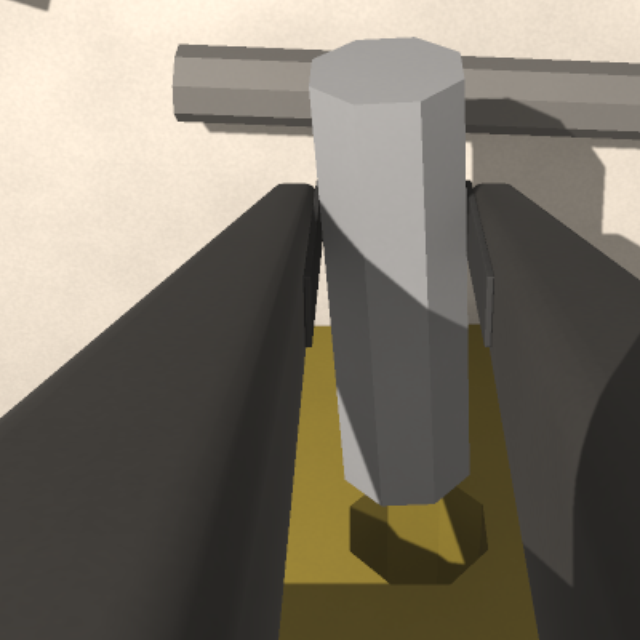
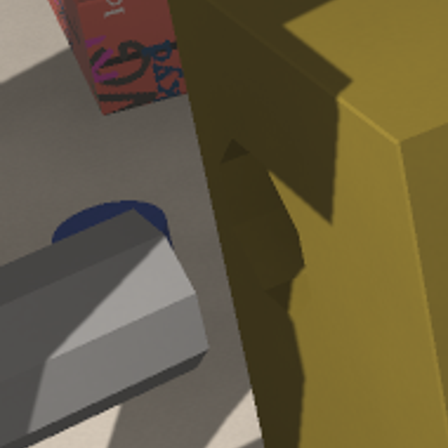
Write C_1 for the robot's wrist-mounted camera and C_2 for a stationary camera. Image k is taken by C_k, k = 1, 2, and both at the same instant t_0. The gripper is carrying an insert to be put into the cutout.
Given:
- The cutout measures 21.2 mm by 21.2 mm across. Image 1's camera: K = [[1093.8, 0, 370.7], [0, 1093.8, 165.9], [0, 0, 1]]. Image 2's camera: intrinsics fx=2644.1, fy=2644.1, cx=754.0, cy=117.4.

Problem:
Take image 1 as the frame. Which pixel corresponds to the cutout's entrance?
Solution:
[417, 527]

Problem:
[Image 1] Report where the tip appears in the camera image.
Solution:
[406, 458]

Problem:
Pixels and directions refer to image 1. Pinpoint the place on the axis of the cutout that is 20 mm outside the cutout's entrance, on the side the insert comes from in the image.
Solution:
[420, 433]

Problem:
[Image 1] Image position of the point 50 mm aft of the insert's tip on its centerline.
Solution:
[391, 172]

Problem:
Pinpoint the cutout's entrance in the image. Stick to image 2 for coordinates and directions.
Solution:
[264, 229]

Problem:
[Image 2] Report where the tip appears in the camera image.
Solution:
[165, 288]

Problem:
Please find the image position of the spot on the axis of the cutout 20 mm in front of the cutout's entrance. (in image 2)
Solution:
[106, 293]

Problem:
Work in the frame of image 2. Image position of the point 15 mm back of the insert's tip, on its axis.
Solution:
[45, 343]

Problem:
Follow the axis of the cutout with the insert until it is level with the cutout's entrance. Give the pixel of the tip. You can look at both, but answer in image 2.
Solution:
[273, 245]

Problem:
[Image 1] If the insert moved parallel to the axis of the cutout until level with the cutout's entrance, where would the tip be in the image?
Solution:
[405, 521]

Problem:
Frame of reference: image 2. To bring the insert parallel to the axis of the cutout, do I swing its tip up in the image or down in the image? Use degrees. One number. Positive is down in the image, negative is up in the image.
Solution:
2

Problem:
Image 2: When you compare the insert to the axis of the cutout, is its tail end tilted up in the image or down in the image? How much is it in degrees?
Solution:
down, 2 degrees

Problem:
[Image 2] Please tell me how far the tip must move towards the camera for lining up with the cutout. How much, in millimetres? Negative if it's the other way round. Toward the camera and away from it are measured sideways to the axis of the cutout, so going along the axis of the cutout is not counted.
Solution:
-1.0

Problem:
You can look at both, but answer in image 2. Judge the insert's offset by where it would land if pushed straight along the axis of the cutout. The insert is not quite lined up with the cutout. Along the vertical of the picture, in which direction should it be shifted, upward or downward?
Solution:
Upward

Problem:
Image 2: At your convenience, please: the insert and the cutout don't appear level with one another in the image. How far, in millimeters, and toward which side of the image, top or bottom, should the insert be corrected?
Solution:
Toward the top, 2.0 mm

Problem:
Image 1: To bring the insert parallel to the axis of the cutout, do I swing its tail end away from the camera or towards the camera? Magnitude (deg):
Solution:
towards, 1 degree
